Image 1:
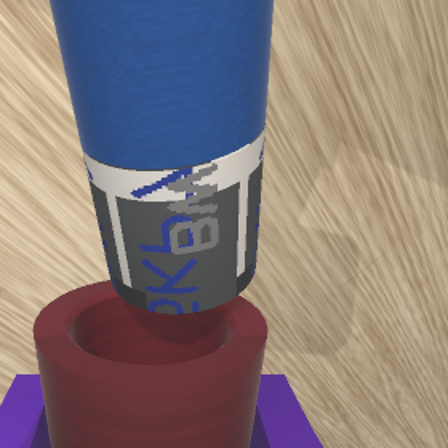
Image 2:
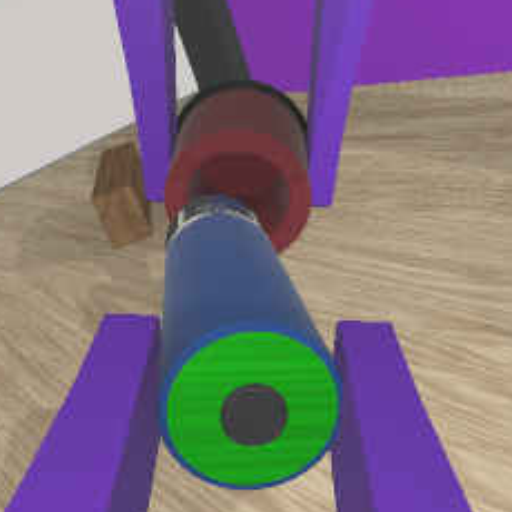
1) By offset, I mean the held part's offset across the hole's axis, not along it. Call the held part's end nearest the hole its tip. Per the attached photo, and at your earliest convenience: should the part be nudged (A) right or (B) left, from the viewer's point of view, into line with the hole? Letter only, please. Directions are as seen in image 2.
A
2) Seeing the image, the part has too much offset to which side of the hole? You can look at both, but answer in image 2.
The left
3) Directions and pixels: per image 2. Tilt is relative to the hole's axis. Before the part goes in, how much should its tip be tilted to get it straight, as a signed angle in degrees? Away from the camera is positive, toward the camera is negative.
-16°
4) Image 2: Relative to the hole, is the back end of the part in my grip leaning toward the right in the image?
Yes
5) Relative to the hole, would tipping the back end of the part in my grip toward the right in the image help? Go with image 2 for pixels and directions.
No
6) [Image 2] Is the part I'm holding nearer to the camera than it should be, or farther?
It's farther than it should be.
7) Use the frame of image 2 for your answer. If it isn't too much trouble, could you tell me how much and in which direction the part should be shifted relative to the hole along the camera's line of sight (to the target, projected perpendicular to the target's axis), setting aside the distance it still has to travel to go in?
7.0 mm toward the camera
